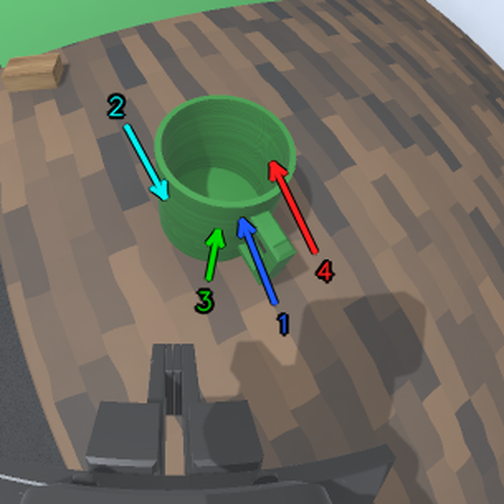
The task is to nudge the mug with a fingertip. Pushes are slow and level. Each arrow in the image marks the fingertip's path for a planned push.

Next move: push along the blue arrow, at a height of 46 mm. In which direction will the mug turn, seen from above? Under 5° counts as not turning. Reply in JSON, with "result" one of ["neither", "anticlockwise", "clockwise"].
{"result": "neither"}
